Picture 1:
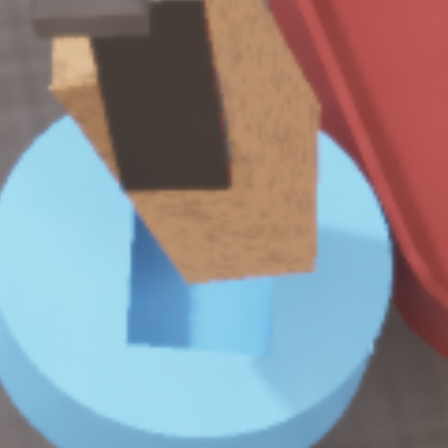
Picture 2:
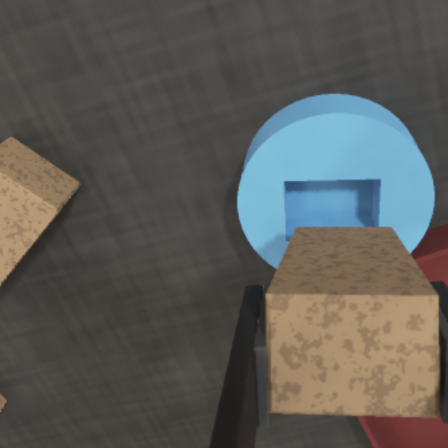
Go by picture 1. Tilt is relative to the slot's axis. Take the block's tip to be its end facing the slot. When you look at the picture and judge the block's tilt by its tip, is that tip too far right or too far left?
The tip is too far right.
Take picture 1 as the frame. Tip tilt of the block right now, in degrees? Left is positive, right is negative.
-22°
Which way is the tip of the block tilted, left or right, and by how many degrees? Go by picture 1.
Right, 22 degrees
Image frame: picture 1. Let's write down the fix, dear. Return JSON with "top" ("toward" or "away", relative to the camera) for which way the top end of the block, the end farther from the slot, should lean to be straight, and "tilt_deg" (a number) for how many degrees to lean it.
{"top": "away", "tilt_deg": 8}
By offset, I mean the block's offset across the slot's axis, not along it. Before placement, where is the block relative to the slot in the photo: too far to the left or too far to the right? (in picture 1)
It's too far to the right.
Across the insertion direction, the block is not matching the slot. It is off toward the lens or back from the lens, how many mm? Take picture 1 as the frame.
Back from the lens, 4 mm.
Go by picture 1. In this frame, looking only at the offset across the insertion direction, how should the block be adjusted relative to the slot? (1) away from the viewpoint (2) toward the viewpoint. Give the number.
2
